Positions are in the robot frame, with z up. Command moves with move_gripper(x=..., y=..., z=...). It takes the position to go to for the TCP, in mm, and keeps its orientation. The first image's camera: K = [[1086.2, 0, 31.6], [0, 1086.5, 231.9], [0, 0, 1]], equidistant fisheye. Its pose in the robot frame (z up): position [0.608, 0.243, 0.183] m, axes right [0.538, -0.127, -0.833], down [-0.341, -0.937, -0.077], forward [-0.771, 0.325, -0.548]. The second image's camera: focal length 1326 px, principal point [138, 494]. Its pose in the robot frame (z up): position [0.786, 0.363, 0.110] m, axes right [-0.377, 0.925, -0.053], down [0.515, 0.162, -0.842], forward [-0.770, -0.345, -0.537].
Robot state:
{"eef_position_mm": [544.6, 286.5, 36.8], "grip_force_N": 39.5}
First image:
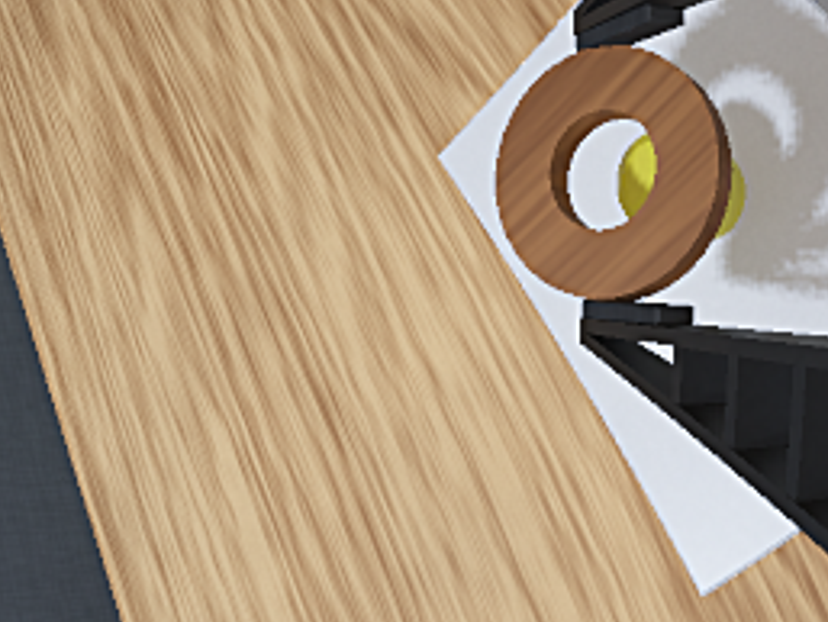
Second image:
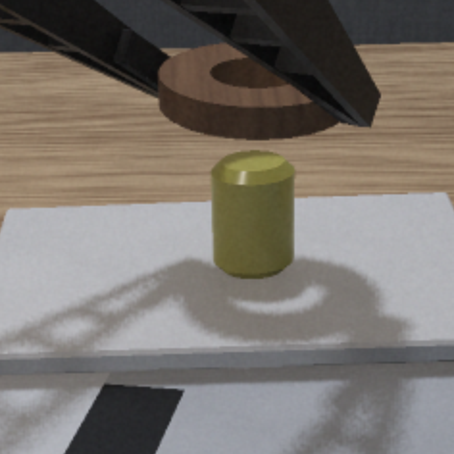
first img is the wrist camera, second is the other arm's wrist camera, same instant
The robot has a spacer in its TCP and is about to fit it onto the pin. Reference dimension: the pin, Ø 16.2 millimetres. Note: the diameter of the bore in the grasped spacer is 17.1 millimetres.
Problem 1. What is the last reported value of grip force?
39.5 N
